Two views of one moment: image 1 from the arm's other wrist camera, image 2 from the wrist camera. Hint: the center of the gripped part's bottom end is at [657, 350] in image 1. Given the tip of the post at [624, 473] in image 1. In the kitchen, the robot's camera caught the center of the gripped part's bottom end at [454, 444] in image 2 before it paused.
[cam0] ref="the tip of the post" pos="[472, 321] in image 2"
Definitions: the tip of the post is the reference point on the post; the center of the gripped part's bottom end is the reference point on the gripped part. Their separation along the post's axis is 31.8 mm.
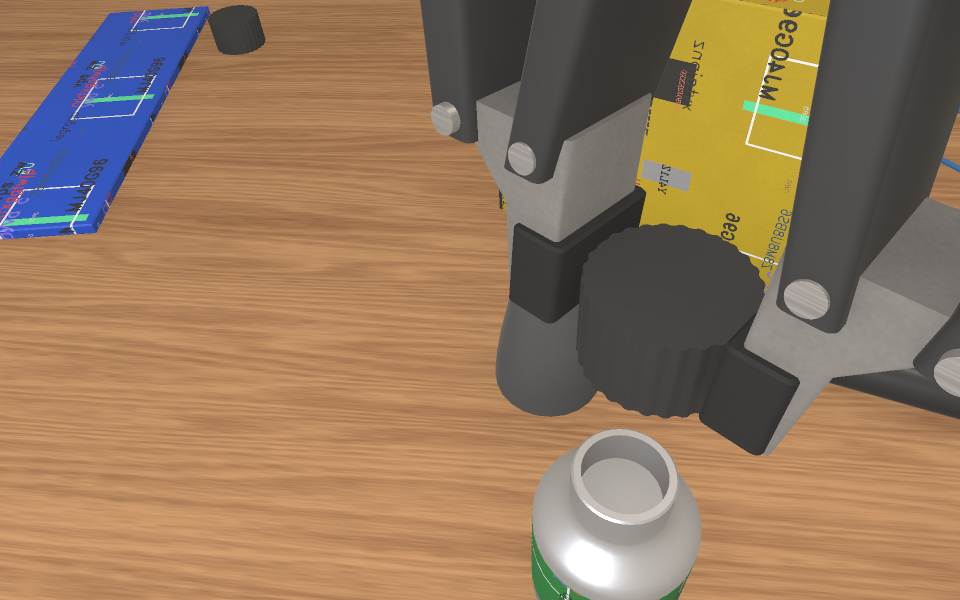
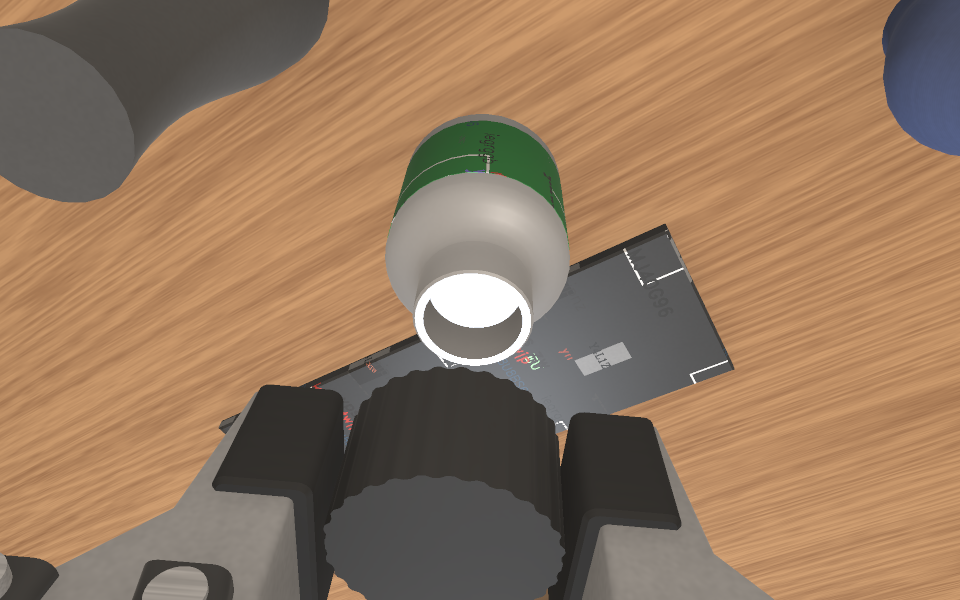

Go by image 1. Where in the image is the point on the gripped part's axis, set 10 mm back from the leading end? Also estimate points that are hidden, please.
[666, 308]

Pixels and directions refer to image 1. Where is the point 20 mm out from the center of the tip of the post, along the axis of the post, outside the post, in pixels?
[637, 414]

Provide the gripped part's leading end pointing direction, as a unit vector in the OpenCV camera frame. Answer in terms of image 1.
[0.06, 0.69, 0.72]

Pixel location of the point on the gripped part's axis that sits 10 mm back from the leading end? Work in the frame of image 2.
[447, 510]

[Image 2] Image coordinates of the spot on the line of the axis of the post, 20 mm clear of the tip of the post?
[466, 406]

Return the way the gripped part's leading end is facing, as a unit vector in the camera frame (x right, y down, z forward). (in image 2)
[0.05, -0.58, 0.81]

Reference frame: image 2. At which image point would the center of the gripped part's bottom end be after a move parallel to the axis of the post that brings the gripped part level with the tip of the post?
[467, 297]

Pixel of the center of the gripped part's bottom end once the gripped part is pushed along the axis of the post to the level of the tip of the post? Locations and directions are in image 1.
[634, 452]

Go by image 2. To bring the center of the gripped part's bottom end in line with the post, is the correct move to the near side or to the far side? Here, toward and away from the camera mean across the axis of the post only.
Far side

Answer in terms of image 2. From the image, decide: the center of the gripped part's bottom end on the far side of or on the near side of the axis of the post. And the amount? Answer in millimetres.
Near side, 5 mm

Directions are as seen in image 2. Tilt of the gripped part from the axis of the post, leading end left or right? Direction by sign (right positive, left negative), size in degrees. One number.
1
